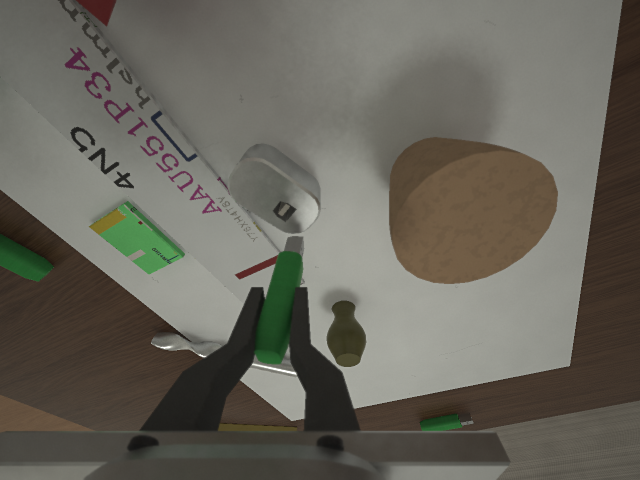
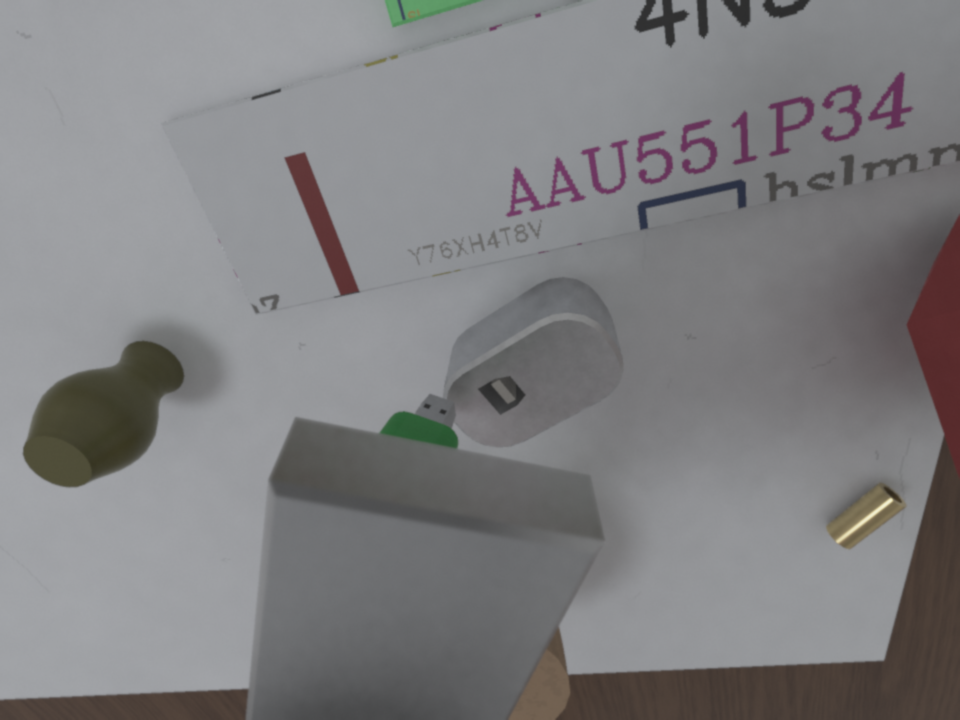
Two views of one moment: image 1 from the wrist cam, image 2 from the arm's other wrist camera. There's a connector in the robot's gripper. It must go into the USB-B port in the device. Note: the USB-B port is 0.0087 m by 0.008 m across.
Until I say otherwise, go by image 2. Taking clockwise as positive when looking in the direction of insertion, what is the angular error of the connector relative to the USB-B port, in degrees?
-38.6°
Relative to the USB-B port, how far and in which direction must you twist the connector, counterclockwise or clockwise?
Twist it 38.6° clockwise.
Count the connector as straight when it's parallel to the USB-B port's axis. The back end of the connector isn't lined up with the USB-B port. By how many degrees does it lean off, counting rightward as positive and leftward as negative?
-8.9°
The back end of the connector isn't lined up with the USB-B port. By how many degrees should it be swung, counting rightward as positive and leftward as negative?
+8.9°
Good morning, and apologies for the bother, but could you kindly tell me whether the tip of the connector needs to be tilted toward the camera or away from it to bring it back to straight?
Toward
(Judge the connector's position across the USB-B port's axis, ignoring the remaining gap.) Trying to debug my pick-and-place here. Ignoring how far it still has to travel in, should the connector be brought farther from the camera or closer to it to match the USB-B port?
Closer
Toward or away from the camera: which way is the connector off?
Away from the camera
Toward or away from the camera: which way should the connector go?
Toward the camera
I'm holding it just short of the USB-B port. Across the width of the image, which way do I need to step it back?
To the right.
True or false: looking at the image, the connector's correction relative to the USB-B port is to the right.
True
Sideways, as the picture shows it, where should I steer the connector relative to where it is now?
Further right
